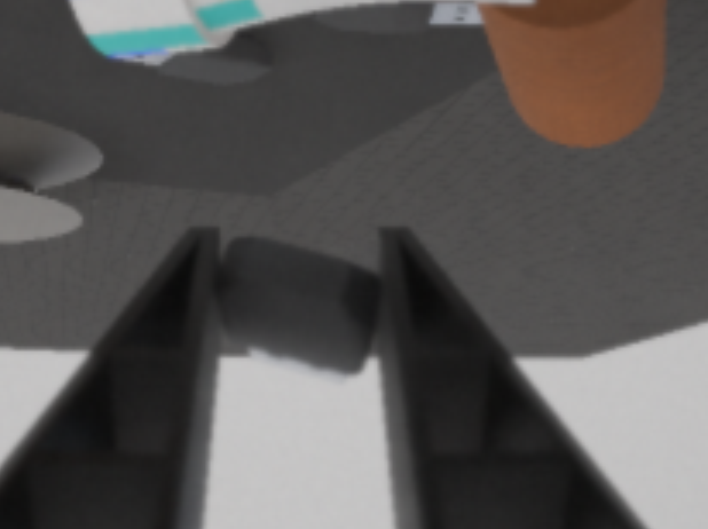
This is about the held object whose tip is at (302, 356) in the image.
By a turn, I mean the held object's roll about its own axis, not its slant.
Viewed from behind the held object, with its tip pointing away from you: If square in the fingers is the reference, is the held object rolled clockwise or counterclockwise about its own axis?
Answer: Clockwise
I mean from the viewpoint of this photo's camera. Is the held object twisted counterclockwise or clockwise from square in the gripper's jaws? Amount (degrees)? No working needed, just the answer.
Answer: 16 degrees clockwise
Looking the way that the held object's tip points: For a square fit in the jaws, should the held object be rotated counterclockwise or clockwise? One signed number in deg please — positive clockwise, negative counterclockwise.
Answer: -16
